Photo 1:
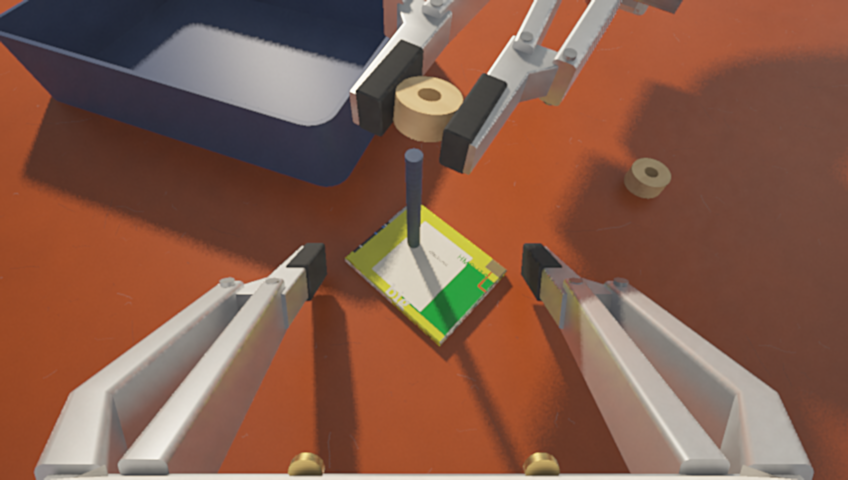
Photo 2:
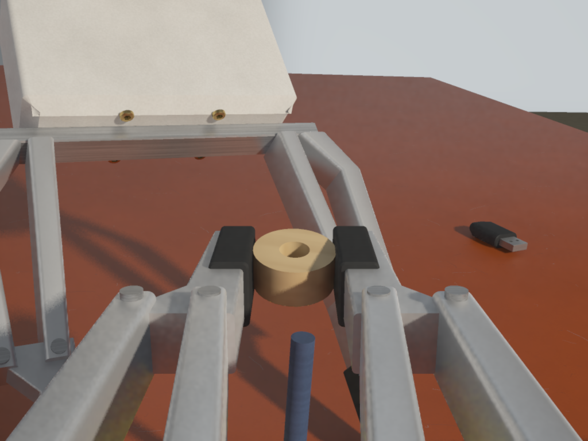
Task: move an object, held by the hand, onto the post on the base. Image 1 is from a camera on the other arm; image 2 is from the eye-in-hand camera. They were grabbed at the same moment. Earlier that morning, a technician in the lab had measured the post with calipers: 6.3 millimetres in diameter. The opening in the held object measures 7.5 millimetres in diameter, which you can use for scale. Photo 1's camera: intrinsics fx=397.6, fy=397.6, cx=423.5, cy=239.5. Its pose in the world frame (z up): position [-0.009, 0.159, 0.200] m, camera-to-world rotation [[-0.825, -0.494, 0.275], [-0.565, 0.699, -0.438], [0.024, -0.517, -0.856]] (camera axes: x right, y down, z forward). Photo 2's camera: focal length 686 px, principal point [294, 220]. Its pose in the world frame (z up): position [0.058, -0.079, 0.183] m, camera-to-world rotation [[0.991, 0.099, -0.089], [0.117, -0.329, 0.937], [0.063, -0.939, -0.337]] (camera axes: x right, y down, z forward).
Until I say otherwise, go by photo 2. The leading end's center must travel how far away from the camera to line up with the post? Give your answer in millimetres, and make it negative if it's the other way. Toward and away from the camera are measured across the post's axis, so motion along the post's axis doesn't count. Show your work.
Photo 2: leading end at [293, 283], post at [303, 337]
Photo 1: leading end at [425, 122], post at [414, 155]
Let g be the gap along the axis, d the offset away from photo 2's camera, and s the offset to the right in photo 2
s ≈ -3.4 mm
In photo 2 it looks 13.1 mm out along the axis: 0.87 g + 0.49 d + 0.01 s = 13.1
In photo 1 it looks 10.2 mm out along the axis: 0.68 g - 0.63 d + 0.37 s = 10.2
Solving: g = 15.8 mm, d = -1.2 mm
Answer: 1.2
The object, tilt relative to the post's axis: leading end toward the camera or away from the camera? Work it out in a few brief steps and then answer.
Leading end at [293, 283]
10 mm back along its center line: [294, 249]
If it were straight, that would be at [296, 246]
The difference has a component of 2.6 px toward the camera
At about 1.53 px/mm, that's 2.6 / 1.53 = 1.7 mm
Its back end leans asin(1.7 / 10) = 10° that way, so its leading end points away from the camera
Answer: Away
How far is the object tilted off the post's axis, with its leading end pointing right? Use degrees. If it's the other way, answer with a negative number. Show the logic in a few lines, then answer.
Leading end at [293, 283]
10 mm back along its center line: [294, 249]
If it were straight, that would be at [296, 246]
The difference has a component of 1.2 px left
At about 4.09 px/mm, that's 1.2 / 4.09 = 0.3 mm
Its back end leans asin(0.3 / 10) = 2° that way, so its leading end points right
Answer: 2
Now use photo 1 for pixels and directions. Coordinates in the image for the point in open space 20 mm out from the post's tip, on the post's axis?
[414, 110]
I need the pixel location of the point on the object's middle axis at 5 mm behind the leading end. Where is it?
[427, 109]
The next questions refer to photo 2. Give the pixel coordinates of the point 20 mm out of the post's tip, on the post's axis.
[308, 266]
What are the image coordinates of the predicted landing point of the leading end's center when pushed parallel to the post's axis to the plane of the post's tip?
[289, 338]
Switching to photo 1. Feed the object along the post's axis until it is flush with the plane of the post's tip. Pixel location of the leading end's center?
[424, 156]
